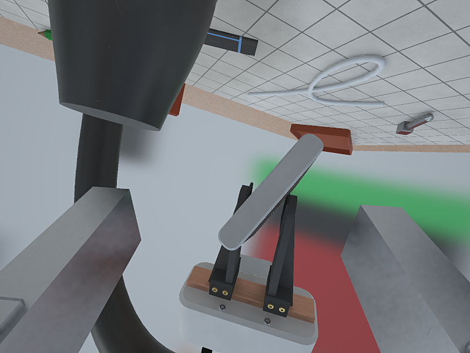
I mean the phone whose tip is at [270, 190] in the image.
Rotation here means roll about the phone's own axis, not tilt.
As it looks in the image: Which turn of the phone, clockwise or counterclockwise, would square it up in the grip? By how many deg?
Counterclockwise, 28.9 deg

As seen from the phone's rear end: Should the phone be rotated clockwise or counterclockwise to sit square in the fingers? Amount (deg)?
Clockwise, 28.9 deg
